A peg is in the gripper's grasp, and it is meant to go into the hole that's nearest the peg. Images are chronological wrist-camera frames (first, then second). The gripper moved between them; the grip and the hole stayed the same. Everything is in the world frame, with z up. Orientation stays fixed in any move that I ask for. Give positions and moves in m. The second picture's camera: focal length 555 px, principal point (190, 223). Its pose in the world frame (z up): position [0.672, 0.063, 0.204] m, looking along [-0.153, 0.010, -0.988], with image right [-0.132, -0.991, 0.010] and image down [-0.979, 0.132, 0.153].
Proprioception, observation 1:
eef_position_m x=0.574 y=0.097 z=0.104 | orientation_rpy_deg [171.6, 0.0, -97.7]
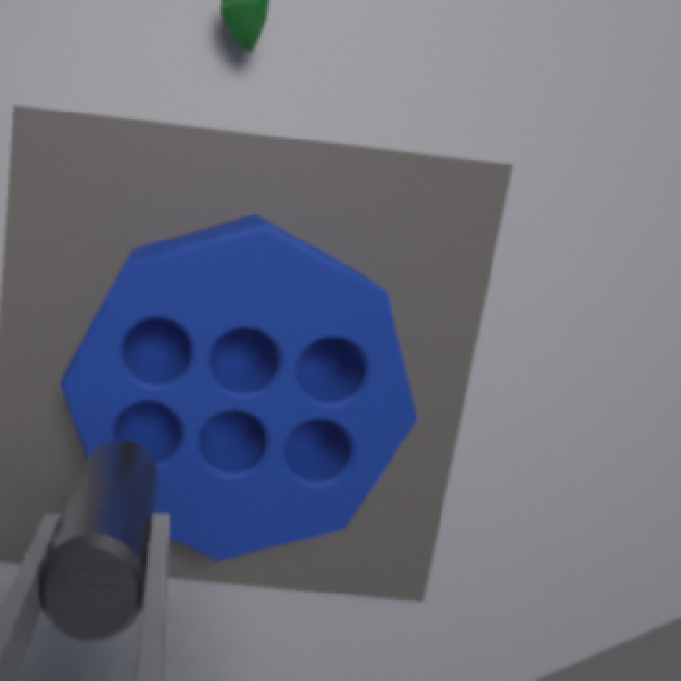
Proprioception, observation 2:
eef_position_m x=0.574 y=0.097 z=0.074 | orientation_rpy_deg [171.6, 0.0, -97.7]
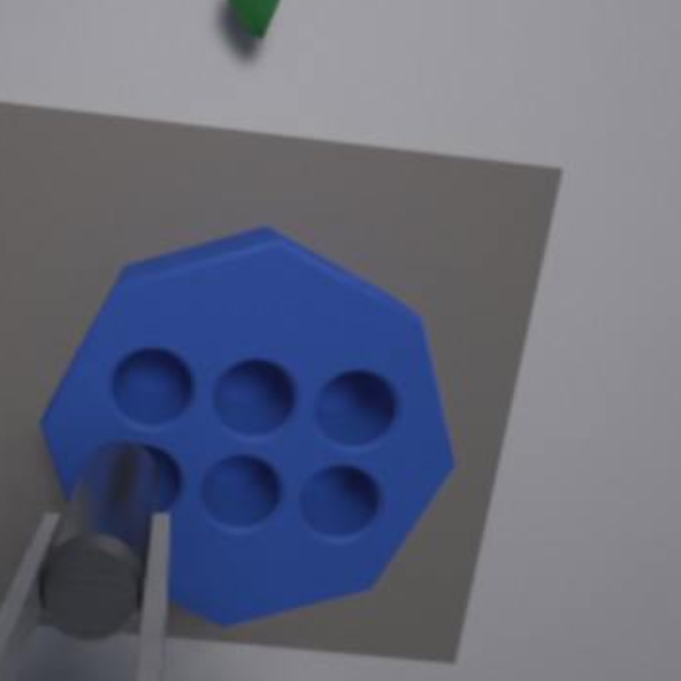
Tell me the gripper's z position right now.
0.074 m
